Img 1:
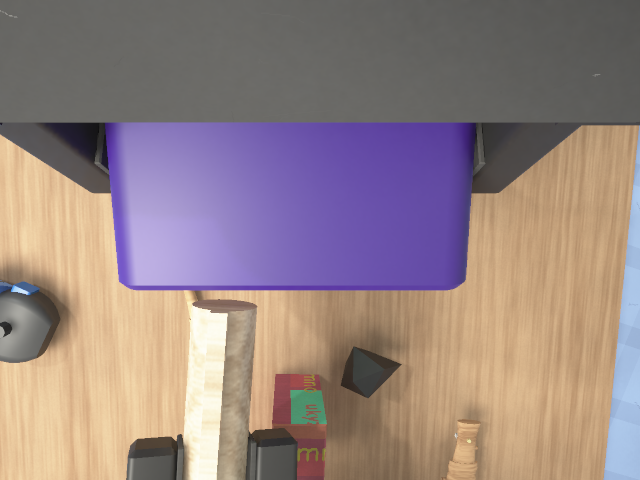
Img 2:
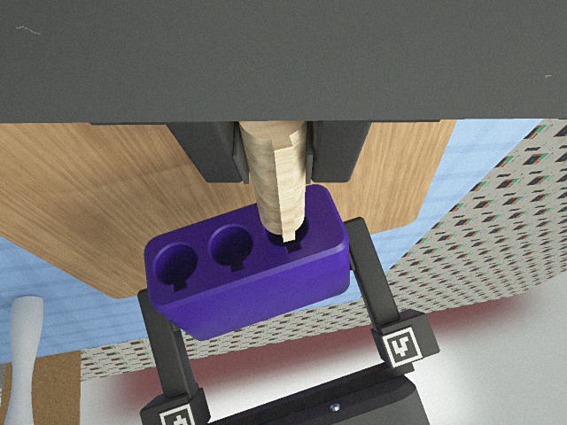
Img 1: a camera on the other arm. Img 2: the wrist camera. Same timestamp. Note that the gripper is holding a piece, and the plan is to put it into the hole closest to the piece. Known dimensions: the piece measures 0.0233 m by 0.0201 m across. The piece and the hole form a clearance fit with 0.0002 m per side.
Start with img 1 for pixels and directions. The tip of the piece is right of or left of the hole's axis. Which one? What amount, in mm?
0 mm

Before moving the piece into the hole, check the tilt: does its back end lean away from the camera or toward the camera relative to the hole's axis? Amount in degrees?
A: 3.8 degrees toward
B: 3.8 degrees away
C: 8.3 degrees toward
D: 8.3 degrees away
C

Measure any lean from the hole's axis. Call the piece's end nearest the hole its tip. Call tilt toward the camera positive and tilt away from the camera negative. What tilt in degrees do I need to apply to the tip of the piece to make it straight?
+8.3°

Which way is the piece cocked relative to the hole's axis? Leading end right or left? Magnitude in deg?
6.1 degrees right

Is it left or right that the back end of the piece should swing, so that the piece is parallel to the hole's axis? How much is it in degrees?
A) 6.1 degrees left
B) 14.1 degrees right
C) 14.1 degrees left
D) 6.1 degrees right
D
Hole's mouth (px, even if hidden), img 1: [223, 272]
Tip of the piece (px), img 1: [225, 304]
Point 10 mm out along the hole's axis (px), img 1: [224, 303]
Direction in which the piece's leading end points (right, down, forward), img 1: [0.07, -1.00, -0.03]
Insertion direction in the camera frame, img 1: [0.00, -0.98, -0.19]
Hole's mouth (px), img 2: [285, 225]
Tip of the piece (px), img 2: [282, 214]
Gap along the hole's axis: 11 mm
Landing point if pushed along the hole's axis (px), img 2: [285, 225]
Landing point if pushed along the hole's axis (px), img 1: [223, 272]

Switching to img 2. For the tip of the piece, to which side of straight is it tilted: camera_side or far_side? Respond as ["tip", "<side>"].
["tip", "far_side"]

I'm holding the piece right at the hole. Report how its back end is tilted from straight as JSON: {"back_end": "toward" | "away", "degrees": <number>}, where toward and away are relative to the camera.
{"back_end": "toward", "degrees": 9.2}
